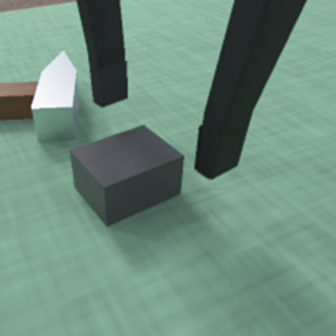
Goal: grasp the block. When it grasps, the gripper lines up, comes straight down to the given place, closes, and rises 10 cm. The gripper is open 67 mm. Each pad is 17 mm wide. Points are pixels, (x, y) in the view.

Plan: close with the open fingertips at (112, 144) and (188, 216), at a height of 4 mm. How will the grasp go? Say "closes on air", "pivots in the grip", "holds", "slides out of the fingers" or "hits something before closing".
holds
